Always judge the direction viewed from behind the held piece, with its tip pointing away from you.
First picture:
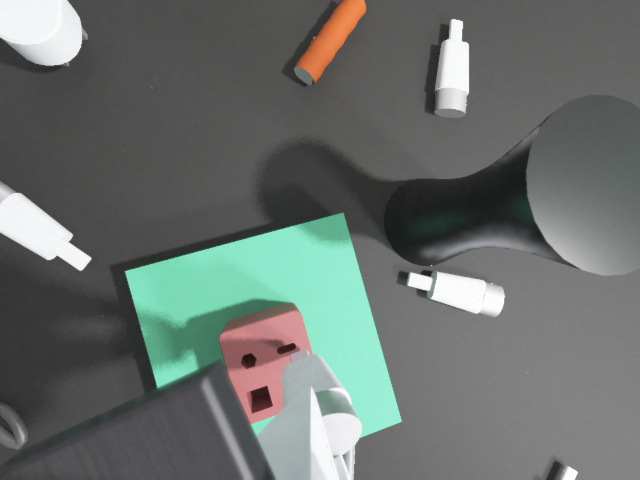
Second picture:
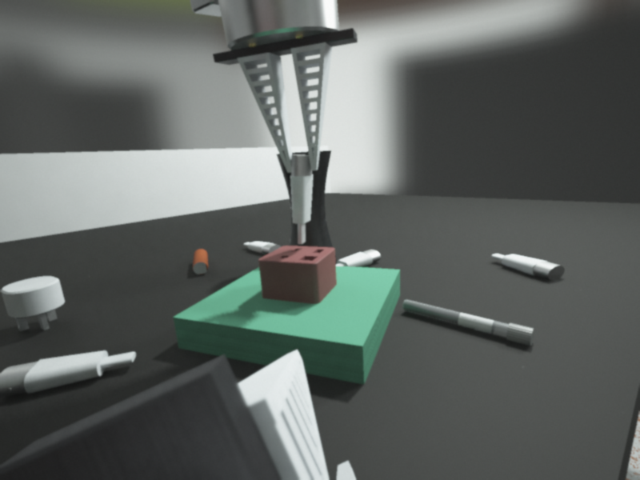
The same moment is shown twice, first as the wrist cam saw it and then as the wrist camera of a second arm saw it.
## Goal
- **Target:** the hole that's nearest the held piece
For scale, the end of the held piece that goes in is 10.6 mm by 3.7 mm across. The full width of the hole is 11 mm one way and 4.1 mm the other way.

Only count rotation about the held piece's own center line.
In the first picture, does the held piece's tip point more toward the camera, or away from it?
Away

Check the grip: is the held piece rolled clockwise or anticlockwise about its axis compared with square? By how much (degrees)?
Clockwise, 7 deg
